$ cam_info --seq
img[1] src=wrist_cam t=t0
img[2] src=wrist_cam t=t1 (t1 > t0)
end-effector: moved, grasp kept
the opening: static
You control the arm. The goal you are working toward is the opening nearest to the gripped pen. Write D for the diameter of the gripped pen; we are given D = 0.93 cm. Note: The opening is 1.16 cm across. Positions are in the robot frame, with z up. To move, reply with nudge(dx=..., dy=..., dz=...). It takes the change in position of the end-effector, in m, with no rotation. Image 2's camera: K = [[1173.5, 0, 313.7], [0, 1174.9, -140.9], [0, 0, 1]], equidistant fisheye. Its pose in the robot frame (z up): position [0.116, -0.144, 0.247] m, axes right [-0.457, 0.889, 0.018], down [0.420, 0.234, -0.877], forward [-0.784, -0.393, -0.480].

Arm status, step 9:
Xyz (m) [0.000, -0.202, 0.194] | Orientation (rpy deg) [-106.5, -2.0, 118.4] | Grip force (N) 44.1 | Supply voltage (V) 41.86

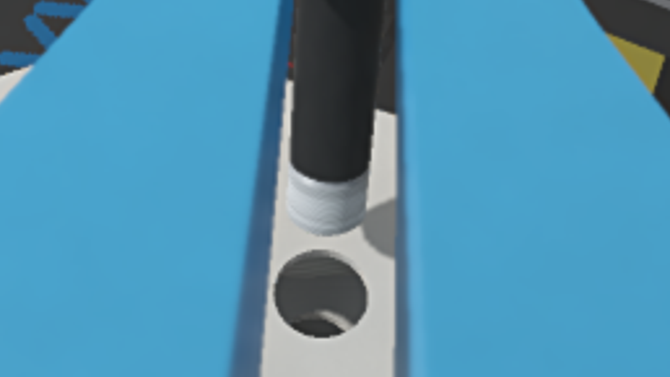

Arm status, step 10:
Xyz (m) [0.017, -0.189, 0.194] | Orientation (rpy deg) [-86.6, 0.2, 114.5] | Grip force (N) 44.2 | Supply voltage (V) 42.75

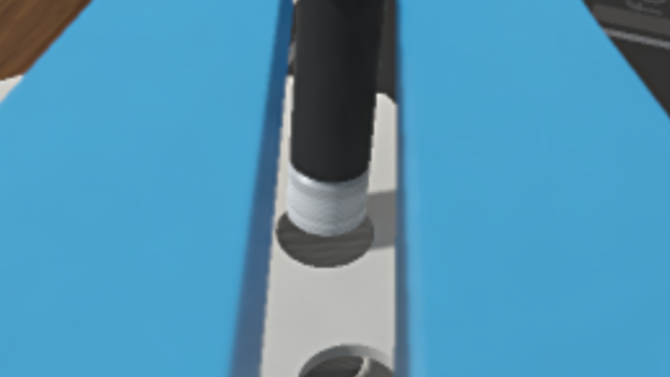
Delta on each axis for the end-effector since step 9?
[0.017, 0.013, 0.000]
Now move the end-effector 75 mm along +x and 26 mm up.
nudge(dx=0.075, dy=0.000, dz=0.026)
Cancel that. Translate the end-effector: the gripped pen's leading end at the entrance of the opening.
nudge(dx=0.001, dy=0.000, dz=-0.002)
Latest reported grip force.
44.2 N
